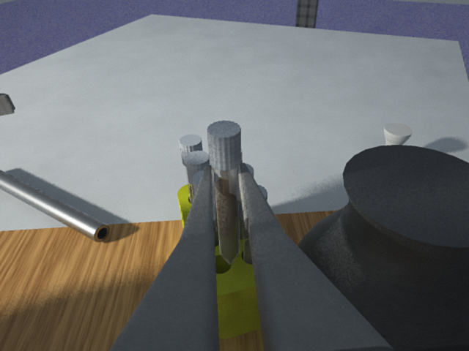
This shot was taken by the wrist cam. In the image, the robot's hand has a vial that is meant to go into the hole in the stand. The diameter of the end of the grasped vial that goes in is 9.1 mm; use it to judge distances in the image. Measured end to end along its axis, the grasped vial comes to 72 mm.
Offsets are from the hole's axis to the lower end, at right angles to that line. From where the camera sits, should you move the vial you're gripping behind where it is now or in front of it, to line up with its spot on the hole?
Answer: Behind

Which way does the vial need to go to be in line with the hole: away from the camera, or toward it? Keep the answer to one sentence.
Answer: It needs to go away from the camera.

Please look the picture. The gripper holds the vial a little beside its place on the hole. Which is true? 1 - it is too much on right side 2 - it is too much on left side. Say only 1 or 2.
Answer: 1

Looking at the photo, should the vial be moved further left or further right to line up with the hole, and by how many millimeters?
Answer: Further left, 5 mm
